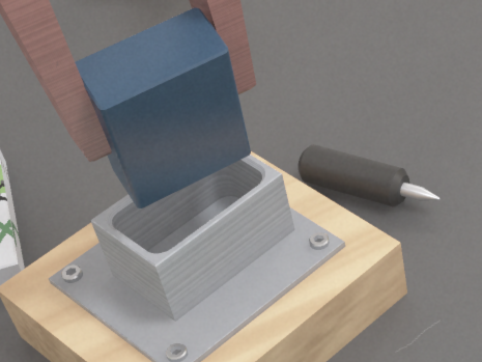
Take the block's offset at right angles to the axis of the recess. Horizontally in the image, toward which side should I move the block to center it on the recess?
The left.
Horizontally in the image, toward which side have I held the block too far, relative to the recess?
The right.
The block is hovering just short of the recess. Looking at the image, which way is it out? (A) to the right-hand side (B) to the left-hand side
A
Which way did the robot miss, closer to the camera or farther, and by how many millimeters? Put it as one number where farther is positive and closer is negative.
+1.2 mm
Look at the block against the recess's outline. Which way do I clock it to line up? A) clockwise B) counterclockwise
B
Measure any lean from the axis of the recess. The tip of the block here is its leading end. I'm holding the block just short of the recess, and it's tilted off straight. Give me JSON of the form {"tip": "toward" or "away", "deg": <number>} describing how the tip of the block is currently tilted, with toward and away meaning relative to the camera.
{"tip": "away", "deg": 13.8}
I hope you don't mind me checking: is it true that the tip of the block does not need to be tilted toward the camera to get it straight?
No
